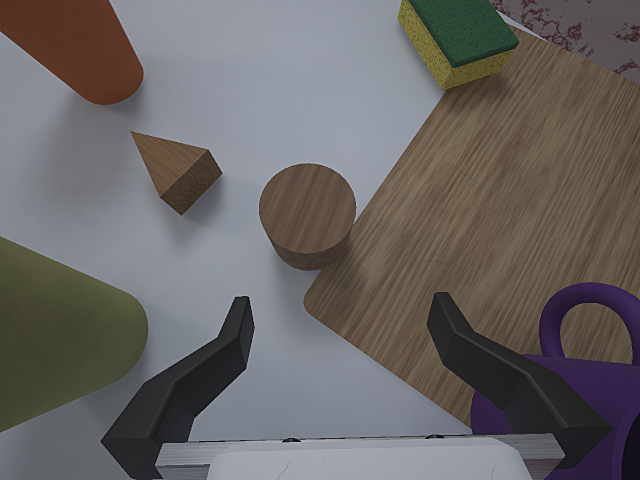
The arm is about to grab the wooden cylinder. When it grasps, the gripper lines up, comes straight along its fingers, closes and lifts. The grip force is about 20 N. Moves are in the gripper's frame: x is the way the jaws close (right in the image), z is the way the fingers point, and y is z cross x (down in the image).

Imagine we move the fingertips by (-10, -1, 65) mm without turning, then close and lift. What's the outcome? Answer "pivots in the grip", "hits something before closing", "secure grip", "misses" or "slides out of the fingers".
secure grip

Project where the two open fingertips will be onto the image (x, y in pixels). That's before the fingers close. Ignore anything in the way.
(252, 233) and (379, 230)
